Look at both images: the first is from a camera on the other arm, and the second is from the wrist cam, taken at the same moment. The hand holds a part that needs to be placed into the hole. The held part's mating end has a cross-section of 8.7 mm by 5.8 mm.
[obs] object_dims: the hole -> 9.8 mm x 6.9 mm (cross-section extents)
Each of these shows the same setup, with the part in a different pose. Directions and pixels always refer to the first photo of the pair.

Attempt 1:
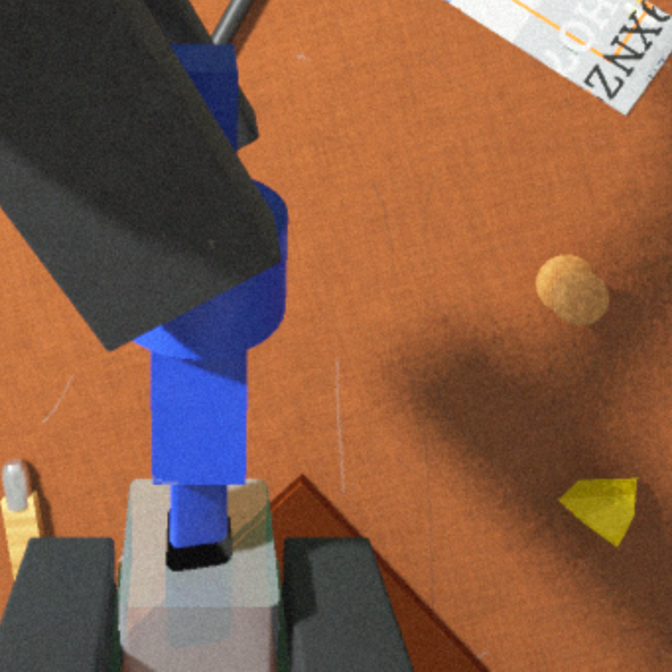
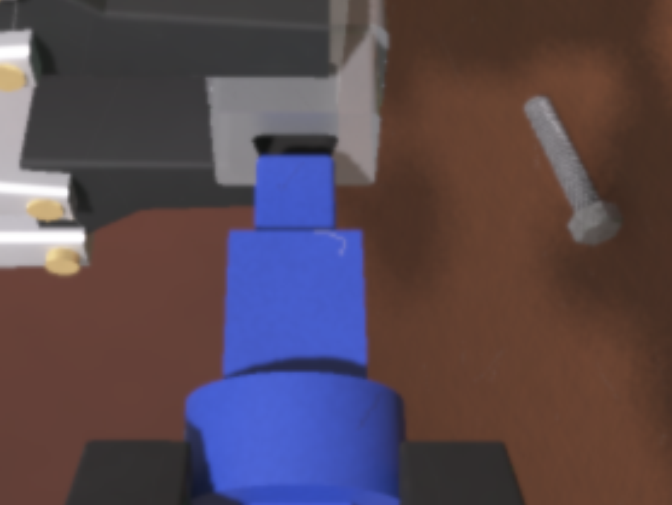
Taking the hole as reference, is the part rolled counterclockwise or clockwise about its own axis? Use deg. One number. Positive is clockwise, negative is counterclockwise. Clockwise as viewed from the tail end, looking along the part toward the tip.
0
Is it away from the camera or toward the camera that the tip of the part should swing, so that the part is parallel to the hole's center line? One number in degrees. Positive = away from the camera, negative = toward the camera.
0
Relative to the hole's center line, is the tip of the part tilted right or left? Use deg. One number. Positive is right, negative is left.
0
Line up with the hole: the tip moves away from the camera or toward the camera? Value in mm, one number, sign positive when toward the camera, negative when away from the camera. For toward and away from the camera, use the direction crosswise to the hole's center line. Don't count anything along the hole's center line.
0.0
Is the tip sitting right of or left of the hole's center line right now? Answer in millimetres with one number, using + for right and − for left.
0.0
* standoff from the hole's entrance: 2.3 mm

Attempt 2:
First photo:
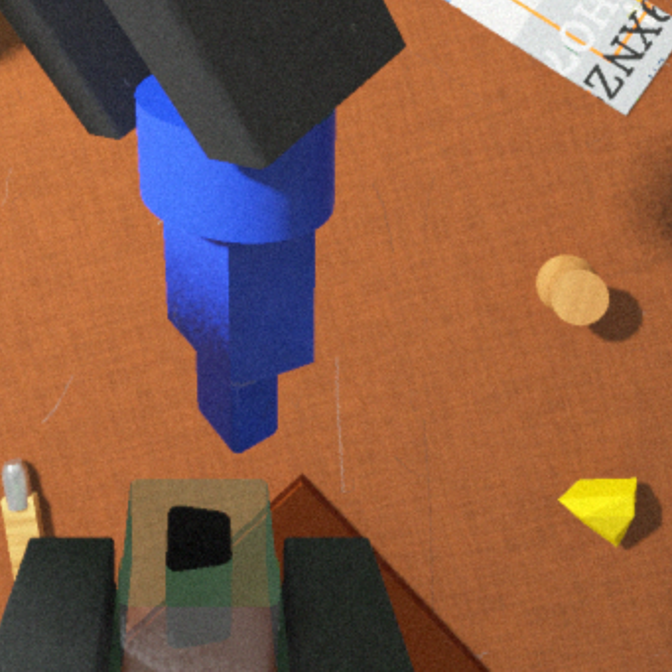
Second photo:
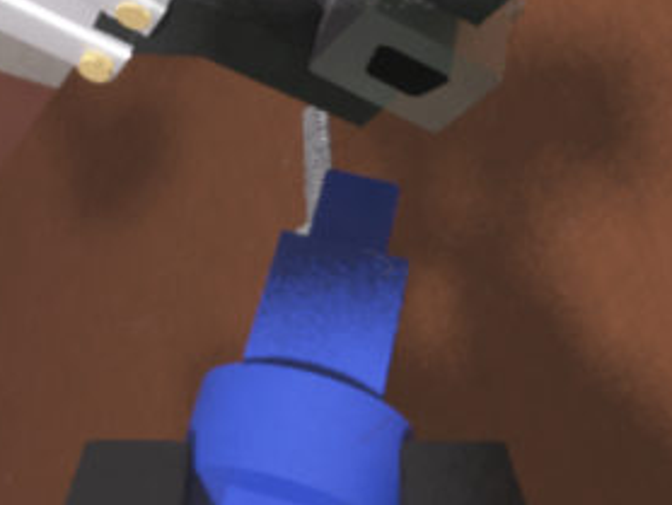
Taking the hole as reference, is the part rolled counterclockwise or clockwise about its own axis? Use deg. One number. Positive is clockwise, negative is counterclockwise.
-26
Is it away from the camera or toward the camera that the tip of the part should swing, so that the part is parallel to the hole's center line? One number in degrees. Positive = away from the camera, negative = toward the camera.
-2
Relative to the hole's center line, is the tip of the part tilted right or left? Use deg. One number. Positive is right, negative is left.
2
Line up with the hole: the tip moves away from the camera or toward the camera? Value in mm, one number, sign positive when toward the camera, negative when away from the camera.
-0.2
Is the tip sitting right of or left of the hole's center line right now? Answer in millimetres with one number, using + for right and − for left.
4.2
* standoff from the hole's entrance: 14.3 mm

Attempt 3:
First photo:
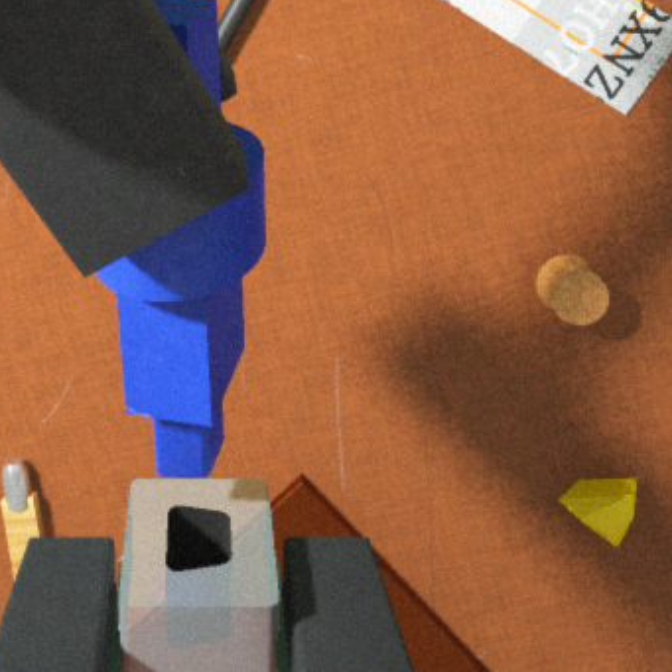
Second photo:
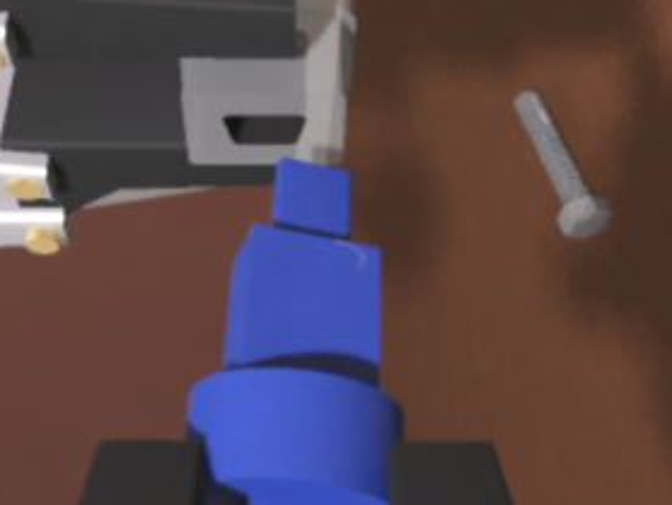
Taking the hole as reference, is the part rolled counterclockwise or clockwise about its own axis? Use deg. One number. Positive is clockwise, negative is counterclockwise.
16
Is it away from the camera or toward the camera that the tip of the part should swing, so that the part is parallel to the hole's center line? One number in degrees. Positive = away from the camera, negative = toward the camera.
-3
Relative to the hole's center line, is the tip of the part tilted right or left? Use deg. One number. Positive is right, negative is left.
3
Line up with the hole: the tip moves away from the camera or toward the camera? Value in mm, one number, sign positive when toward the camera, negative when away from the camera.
5.2
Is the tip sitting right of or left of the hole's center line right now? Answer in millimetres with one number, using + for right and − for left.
-0.7
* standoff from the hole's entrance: 6.4 mm

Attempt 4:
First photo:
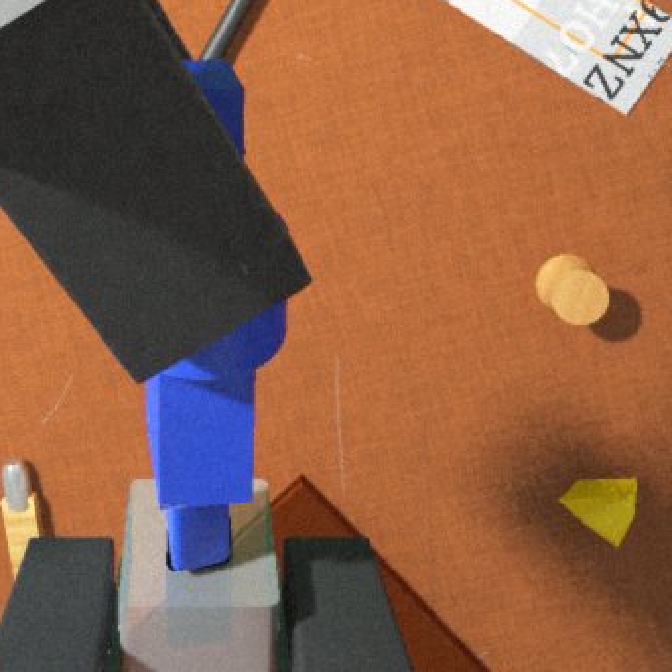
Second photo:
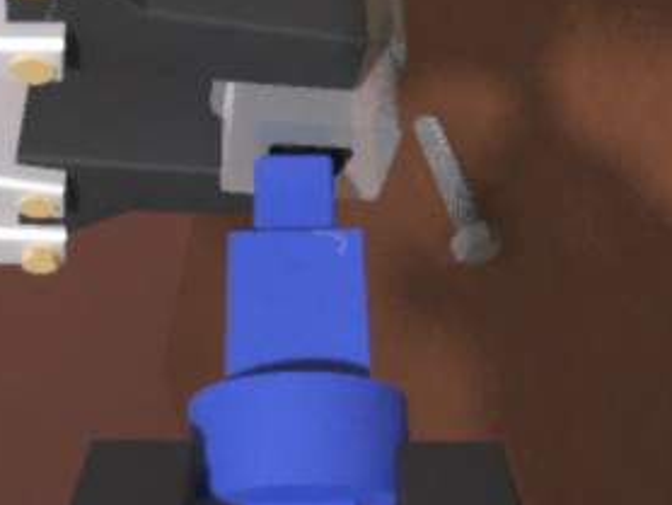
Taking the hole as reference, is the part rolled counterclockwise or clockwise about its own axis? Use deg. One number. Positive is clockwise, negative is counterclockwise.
-8
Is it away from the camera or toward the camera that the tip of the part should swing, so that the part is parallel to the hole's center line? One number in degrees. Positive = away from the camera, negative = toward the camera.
0
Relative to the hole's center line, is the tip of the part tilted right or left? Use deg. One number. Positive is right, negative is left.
0
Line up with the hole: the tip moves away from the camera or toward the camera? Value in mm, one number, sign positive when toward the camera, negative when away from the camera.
-1.8
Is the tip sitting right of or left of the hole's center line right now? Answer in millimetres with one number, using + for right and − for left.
-0.3
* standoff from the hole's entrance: 1.2 mm
